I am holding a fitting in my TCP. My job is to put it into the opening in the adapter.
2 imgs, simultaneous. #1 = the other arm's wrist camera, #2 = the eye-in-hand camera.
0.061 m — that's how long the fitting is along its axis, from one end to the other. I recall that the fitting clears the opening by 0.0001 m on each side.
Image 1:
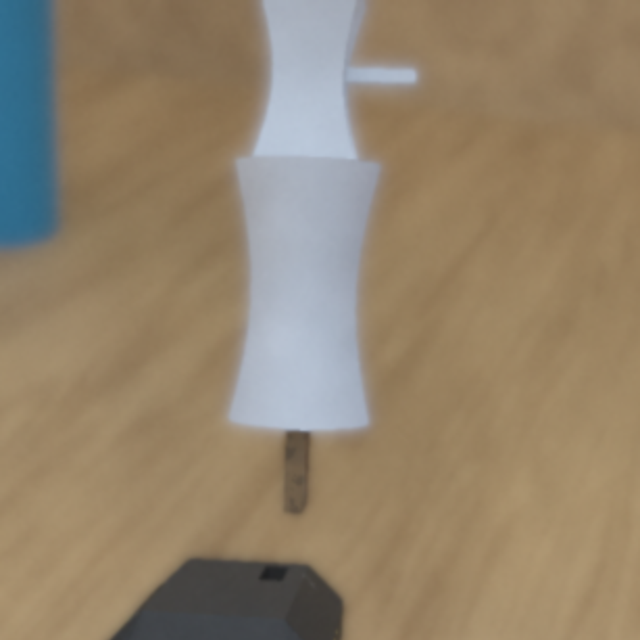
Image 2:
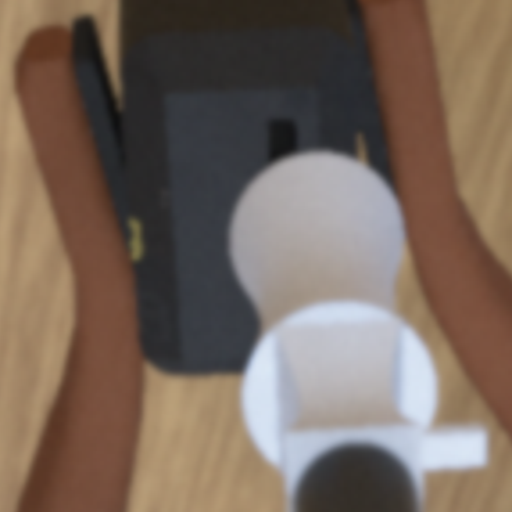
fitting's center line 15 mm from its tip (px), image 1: (304, 265)
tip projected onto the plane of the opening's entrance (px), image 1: (293, 574)
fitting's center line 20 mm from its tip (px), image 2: (338, 384)
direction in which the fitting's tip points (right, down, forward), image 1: [-0.03, 0.97, 0.24]
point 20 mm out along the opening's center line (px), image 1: (285, 250)
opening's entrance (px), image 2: (283, 157)
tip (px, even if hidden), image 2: (310, 191)
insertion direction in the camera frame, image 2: [-0.12, -0.53, 0.84]
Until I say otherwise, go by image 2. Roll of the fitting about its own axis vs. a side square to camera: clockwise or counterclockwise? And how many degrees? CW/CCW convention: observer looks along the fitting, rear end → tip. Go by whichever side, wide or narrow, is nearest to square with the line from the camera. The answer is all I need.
6 deg clockwise
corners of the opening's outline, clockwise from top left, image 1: (266, 565), (289, 566), (282, 581), (257, 579)
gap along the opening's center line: 4 mm
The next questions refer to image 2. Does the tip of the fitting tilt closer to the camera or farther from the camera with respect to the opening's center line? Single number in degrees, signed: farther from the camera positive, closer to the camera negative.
0
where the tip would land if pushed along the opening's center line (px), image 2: (305, 157)
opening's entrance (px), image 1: (274, 573)
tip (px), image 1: (295, 509)
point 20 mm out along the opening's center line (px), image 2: (306, 340)
